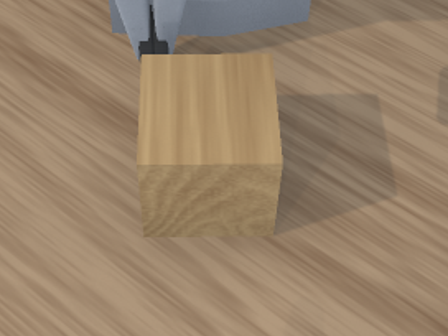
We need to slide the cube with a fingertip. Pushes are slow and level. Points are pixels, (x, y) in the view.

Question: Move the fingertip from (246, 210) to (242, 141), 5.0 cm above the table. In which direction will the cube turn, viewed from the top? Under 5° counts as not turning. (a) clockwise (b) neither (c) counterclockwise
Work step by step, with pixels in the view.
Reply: In the view, it goes mostly up.
The center of mass is at (207, 145). Projected to the push's height, it's at (208, 112).
The push's line passes right of the center of mass.
Pushing up, right of the center of mass, turns it counterclockwise.
Answer: c
